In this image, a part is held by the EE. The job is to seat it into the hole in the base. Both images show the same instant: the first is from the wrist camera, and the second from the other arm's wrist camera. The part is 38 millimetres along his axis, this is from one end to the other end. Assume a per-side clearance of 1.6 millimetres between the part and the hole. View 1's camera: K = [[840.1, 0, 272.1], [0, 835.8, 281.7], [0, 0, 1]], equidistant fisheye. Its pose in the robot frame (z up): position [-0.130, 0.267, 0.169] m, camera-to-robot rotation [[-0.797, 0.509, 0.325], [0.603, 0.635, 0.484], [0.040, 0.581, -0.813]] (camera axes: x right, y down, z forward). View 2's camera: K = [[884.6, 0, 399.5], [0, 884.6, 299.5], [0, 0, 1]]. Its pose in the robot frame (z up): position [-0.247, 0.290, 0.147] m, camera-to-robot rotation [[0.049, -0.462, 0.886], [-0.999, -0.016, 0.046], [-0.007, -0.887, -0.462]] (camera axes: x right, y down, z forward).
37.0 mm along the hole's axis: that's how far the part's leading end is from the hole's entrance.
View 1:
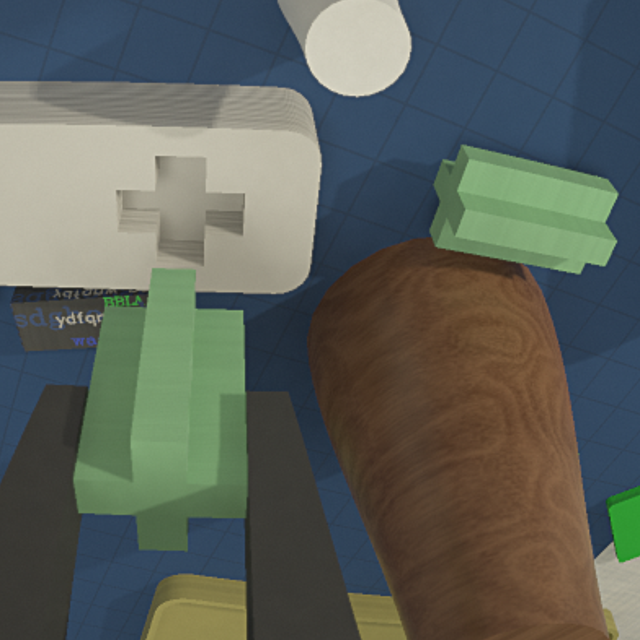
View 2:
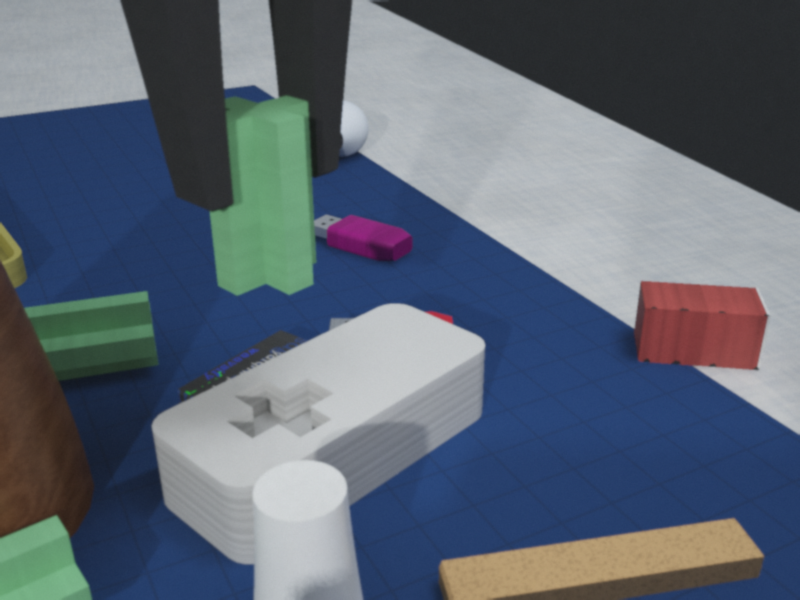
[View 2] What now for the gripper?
It's lined up and straight, so slide it straight in.
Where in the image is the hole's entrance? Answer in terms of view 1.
(180, 213)
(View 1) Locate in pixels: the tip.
(174, 324)
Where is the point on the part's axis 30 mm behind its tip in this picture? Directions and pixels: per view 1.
(163, 457)
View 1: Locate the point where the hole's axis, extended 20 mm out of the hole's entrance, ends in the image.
(174, 269)
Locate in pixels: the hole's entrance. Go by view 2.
(281, 407)
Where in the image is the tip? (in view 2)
(268, 273)
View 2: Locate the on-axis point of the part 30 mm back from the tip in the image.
(257, 146)
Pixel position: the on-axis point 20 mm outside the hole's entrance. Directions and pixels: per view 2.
(275, 336)
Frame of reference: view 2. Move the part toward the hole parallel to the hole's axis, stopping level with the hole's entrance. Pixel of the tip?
(279, 409)
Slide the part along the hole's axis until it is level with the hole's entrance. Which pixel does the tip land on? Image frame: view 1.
(184, 211)
